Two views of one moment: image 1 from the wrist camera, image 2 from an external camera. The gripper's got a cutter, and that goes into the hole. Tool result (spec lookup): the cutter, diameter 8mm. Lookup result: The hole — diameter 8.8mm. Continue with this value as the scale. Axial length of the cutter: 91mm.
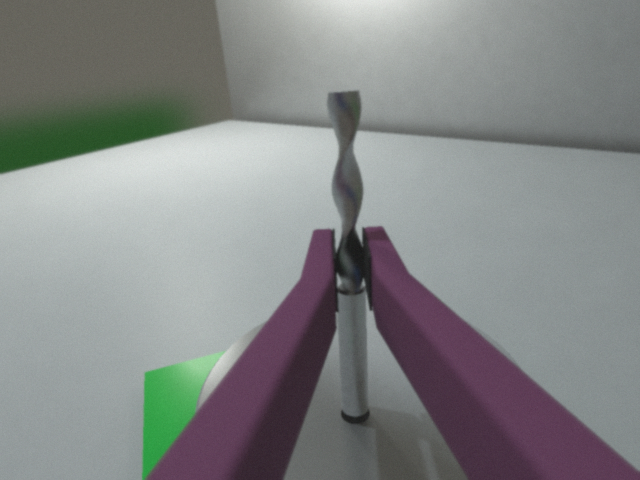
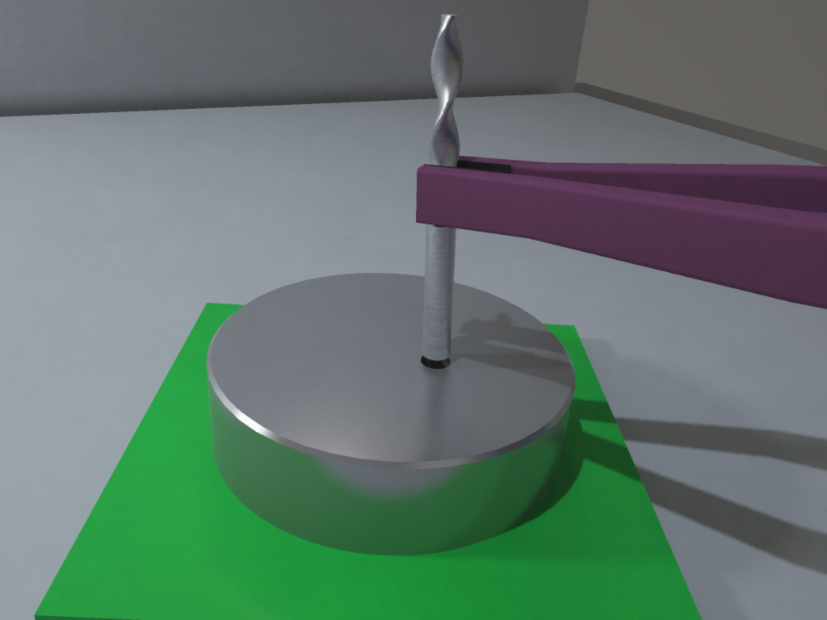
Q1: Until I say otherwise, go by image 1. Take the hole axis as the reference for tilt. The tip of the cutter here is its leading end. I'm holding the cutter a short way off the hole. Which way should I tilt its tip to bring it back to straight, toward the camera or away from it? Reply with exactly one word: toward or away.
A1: away
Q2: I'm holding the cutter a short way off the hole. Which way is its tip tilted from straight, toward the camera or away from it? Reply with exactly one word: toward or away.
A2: toward
